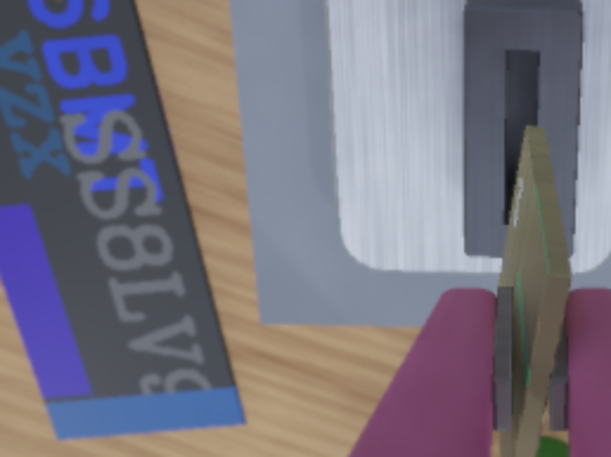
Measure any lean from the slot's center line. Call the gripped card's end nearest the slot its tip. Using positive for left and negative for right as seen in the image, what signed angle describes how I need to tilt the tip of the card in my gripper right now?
-3°
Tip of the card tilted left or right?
Left
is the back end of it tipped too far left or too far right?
right
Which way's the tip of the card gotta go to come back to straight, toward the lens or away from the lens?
Toward
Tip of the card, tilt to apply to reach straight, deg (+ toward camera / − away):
3°
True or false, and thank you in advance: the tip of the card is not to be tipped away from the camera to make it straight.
True
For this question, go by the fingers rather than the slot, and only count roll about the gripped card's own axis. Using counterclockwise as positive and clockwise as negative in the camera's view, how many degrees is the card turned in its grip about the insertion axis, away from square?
-9°
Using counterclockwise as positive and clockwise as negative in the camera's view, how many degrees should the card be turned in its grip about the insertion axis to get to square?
+9°
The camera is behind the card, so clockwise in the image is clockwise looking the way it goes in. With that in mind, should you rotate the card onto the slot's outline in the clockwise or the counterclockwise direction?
Rotate it in the counterclockwise direction.
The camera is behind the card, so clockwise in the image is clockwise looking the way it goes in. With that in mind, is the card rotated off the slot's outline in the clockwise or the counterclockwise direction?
It's rotated off in the clockwise direction.
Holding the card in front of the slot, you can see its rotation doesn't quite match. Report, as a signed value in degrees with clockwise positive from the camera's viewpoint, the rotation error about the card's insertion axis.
+8 degrees
